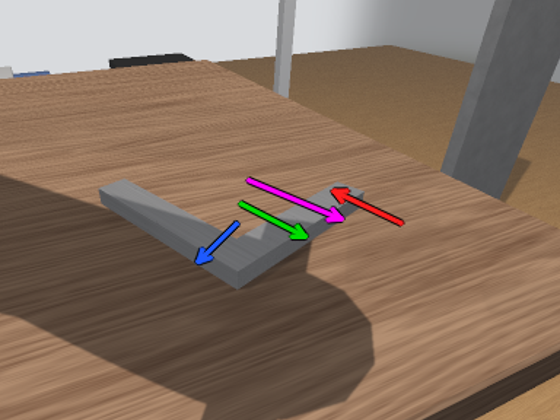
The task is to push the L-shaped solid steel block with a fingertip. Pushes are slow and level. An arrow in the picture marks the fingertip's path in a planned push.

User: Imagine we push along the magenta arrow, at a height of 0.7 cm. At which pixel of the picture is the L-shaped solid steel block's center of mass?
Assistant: [230, 223]

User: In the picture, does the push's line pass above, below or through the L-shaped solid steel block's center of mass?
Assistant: Above it

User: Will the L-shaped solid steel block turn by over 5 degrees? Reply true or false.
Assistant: true
